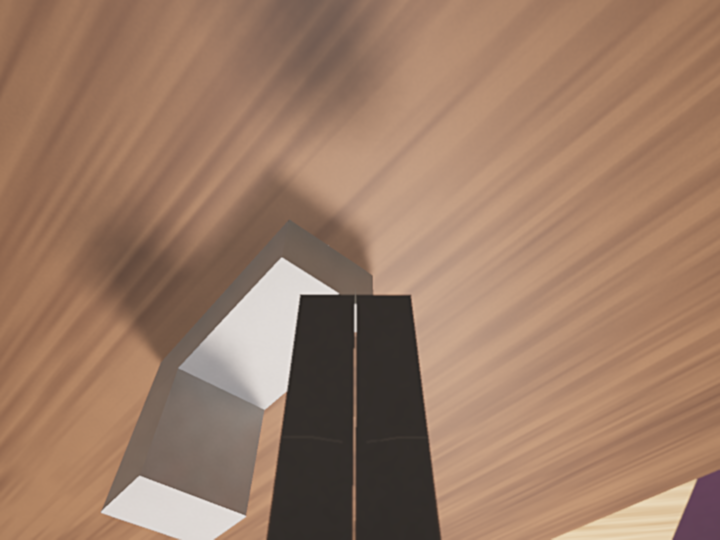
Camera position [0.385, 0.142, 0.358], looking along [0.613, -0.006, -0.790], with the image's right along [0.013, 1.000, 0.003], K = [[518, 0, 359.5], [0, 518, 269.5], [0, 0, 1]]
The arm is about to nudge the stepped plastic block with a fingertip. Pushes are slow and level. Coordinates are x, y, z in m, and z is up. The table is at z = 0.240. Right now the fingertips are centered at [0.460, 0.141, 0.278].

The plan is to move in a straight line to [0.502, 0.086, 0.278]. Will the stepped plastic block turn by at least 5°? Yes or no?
Yes

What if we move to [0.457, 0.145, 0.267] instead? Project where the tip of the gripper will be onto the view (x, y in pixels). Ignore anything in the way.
[374, 276]

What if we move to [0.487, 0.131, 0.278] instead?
[316, 401]

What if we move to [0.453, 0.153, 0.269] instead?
[413, 266]

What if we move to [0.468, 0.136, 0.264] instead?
[338, 303]

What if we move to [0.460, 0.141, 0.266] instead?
[355, 283]
